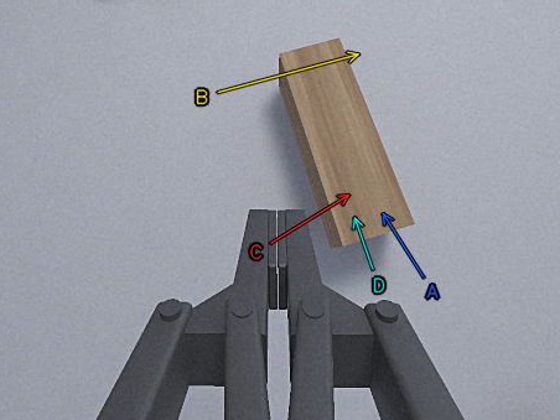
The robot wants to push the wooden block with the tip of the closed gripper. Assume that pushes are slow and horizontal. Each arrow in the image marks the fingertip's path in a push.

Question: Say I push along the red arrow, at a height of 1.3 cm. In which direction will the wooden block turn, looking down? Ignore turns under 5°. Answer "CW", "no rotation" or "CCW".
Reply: CCW
